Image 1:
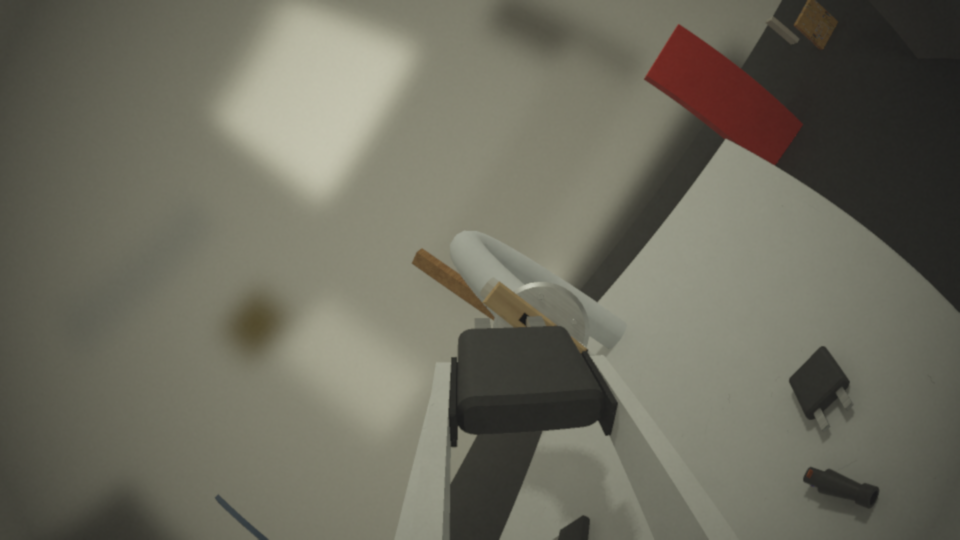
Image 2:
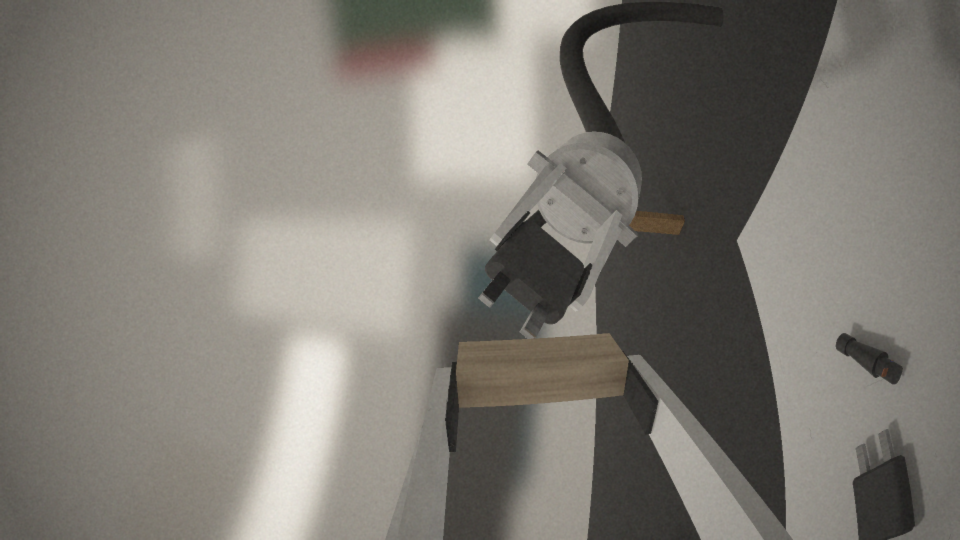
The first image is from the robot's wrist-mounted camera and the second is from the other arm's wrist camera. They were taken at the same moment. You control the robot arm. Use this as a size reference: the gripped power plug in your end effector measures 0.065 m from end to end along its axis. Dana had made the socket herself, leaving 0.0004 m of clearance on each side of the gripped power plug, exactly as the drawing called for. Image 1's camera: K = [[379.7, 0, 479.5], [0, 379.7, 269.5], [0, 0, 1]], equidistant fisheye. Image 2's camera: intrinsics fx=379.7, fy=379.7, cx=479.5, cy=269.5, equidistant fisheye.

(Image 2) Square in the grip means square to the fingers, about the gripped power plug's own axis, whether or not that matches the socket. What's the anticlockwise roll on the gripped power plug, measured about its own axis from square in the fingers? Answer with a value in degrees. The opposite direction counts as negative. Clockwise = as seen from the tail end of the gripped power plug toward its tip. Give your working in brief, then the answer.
Across its tip, its midline runs from (479, 296) to (533, 339)
Square in the fingers, that would run from (479, 296) to (533, 339)
So it's rolled about 0°
So: 0

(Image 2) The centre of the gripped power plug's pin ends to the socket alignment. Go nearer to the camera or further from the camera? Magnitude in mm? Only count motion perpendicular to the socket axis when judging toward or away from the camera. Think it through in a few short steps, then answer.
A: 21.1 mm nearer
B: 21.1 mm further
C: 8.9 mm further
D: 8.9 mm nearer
Tip at (506, 318), socket at (554, 351)
Gap along the axis ≈ 20.7 mm
Pushed straight in, it lands at (510, 341)
Its miss has a component of 21.8 px nearer to the camera
Scale that way ≈ 2.44 px/mm
Offset = 21.8 / 2.44 = 8.9 mm
So: C

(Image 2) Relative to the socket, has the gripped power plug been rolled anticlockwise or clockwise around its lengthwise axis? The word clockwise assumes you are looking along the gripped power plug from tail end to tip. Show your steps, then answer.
Across its tip, its midline runs from (479, 296) to (533, 339)
Matched to the socket, that would run from (475, 311) to (540, 324)
So it's rolled about 37° anticlockwise
So: Anticlockwise

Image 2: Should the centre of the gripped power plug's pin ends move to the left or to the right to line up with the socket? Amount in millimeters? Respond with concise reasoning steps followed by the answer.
Tip at (506, 318), socket at (554, 351)
Gap along the axis ≈ 20.7 mm
Pushed straight in, it lands at (510, 341)
Its miss has a component of 39.1 px to the left
Scale that way ≈ 2.8 px/mm
Offset = 39.1 / 2.8 = 14.0 mm
So: 14.0 mm right

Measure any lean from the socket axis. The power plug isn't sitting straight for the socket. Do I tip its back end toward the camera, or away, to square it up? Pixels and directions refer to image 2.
Away

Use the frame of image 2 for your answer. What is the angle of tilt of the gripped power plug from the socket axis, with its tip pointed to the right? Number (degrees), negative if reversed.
-29

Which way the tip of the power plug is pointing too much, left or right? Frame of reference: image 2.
It points too much to the left.
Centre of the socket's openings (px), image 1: (545, 335)
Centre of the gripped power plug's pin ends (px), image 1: (508, 321)
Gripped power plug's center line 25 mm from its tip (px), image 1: (515, 349)
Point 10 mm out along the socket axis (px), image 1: (545, 334)
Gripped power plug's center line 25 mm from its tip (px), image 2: (527, 286)
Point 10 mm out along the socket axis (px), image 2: (549, 339)
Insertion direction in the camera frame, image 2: [0.00, 0.28, -0.96]
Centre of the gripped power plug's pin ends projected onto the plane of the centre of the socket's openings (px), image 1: (512, 323)

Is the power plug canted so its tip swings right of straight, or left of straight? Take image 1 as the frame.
Left

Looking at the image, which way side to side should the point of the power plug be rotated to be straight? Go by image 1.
Right
